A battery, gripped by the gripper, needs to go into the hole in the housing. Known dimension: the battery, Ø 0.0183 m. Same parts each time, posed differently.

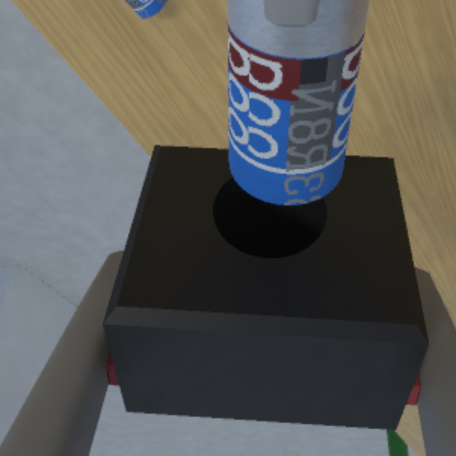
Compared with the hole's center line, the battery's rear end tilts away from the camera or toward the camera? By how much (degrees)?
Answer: 0°

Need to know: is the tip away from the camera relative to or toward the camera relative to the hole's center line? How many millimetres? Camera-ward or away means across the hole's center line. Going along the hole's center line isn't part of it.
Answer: away, 0.2 mm

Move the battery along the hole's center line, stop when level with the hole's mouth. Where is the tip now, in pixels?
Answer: (282, 208)

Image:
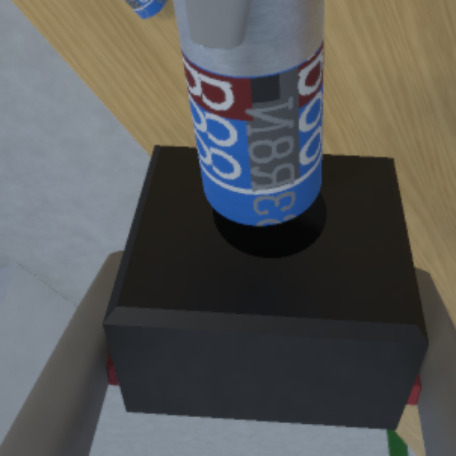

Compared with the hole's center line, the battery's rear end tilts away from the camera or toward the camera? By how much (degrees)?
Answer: 0°

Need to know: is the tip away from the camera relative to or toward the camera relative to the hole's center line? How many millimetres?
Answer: toward, 3.9 mm

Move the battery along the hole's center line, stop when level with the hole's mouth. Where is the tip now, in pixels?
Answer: (260, 226)

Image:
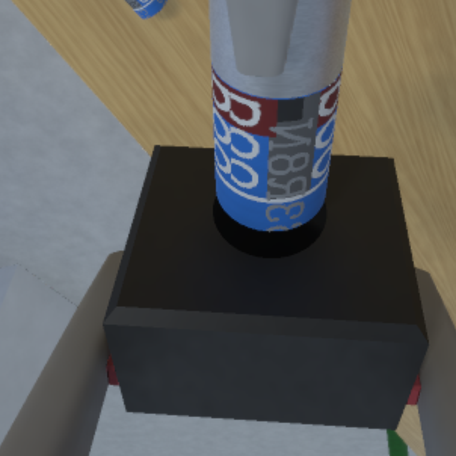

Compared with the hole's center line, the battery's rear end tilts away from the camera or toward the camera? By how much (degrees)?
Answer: 0°

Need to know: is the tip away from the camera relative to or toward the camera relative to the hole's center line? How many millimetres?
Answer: 0.0 mm

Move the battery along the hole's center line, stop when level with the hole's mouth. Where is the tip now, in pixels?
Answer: (269, 208)

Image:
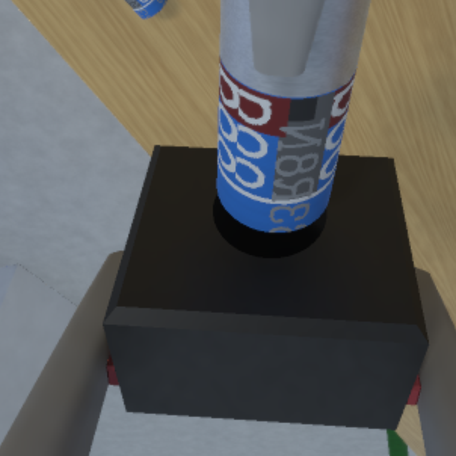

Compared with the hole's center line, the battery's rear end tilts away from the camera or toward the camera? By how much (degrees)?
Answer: toward, 1°

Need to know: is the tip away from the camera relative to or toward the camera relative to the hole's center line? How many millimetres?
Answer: toward, 1.9 mm

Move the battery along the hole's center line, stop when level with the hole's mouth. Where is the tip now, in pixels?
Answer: (271, 218)

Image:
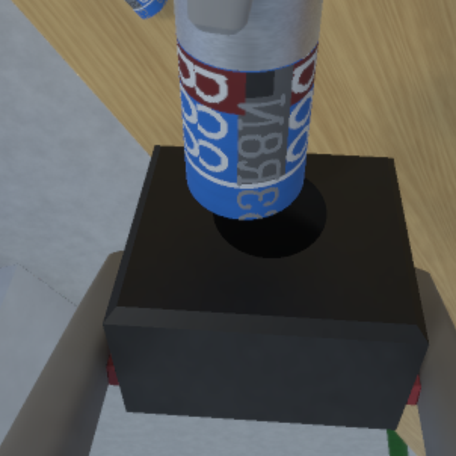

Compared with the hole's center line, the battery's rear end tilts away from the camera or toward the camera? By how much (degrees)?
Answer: 0°

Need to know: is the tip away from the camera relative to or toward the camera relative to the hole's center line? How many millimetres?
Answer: toward, 2.9 mm

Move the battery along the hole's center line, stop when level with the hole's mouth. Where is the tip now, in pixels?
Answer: (245, 222)

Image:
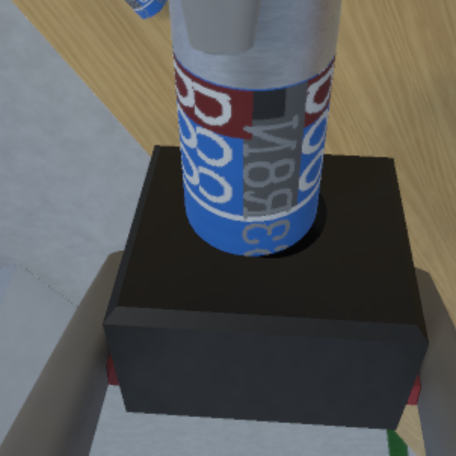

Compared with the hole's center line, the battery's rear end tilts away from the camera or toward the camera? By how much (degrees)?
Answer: away, 1°

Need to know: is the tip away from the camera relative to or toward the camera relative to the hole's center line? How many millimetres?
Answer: toward, 11.7 mm

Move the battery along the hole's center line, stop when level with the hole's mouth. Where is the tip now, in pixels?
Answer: (250, 268)

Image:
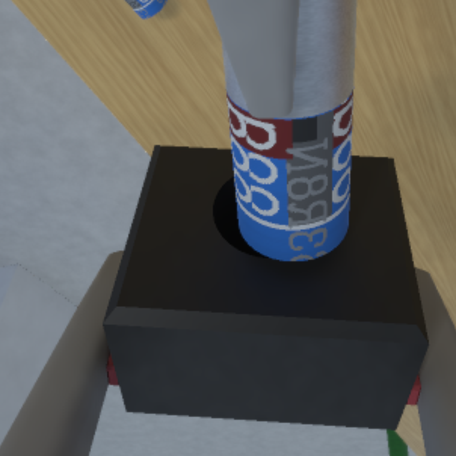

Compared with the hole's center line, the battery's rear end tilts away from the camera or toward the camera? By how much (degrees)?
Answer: away, 6°

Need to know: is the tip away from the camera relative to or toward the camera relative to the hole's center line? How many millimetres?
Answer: toward, 2.9 mm

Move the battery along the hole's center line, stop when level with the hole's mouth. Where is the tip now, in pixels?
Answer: (292, 224)

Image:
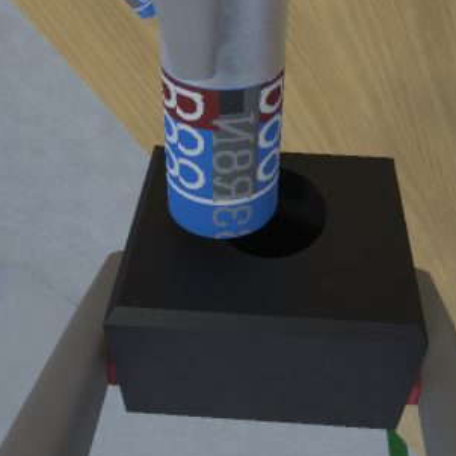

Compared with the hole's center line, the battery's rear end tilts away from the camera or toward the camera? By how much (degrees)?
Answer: away, 9°

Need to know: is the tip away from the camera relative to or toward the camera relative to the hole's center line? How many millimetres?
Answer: toward, 0.2 mm

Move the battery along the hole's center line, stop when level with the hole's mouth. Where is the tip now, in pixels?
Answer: (223, 209)
